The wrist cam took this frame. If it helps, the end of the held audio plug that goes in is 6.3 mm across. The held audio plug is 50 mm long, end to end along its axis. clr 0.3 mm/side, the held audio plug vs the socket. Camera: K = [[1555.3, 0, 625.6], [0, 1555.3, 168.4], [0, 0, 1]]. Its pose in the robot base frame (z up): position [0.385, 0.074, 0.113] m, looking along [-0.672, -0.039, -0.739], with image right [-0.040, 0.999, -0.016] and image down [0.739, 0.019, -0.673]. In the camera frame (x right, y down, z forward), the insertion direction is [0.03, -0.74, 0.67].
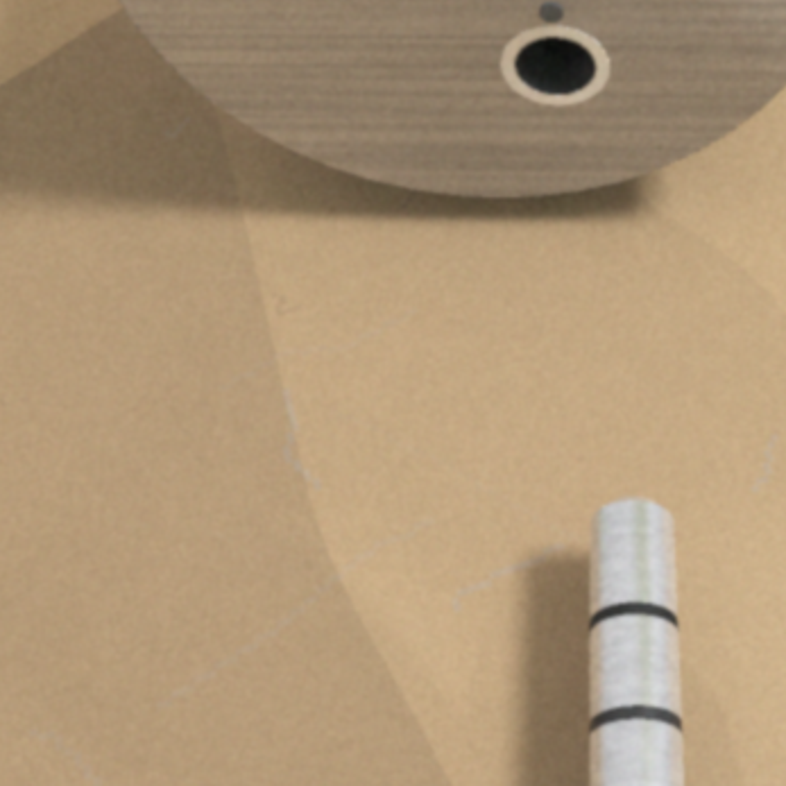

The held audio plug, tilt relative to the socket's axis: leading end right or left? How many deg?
left, 2 degrees
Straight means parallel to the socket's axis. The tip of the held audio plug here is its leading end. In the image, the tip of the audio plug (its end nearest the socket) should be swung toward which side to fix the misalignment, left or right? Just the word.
right
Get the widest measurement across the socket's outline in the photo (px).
82 px
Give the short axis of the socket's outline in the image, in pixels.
59 px
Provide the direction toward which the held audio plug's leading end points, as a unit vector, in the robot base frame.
[-1.00, -0.06, 0.00]
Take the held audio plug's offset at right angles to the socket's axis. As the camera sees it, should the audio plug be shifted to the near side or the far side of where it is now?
the near side
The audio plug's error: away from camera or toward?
Away from the camera.
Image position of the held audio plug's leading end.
(631,511)
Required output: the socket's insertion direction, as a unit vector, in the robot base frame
[-1.00, -0.01, 0.00]
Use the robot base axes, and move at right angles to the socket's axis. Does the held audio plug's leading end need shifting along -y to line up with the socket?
yes
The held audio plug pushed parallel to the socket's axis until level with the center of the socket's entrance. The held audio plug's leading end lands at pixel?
(640,170)
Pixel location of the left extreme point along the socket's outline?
(514,64)
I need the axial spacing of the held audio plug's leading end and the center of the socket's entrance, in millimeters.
35.0 mm
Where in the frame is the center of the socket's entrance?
(555,66)
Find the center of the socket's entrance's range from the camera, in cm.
13.3 cm
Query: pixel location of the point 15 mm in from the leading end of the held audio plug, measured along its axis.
(635,702)
